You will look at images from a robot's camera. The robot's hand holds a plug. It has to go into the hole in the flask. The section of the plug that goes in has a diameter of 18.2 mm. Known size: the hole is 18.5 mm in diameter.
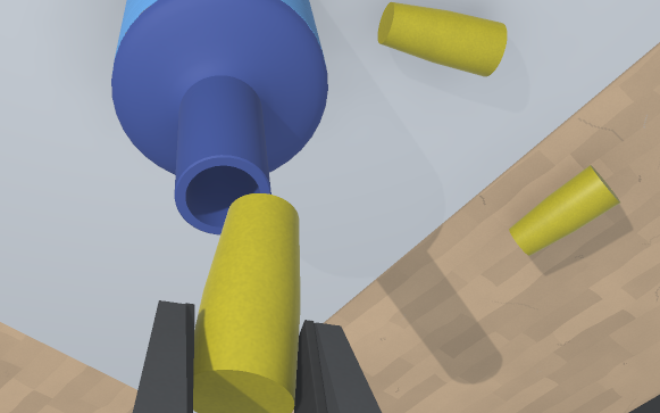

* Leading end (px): [263, 217]
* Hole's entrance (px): [223, 197]
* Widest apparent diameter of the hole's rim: 75 px
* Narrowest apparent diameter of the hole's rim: 61 px
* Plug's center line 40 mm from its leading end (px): [238, 394]
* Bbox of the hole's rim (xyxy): [185, 165, 260, 227]
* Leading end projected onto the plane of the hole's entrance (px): [255, 134]
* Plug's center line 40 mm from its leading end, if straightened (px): [276, 365]
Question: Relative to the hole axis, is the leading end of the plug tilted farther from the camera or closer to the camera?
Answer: Closer
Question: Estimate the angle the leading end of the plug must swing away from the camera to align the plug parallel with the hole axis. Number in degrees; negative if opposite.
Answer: 12
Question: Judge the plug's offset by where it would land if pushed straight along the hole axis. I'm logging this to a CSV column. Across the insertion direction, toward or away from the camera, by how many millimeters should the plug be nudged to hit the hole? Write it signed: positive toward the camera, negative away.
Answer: -17.3
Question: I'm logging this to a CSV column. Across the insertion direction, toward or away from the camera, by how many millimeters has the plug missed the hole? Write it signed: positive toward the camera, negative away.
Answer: 17.3
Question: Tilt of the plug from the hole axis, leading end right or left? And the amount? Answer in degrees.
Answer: Right, 9 deg
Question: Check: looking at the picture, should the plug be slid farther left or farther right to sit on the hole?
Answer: Farther left
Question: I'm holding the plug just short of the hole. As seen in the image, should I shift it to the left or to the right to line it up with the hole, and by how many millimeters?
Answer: To the left, 8.6 mm
